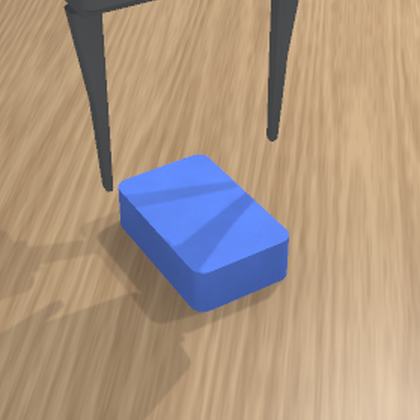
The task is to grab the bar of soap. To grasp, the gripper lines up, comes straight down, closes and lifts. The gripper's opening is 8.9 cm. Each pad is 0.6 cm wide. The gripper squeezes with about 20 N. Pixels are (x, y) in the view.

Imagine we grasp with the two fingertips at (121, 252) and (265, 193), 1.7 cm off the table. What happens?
It's held firmly, and lifts cleanly.
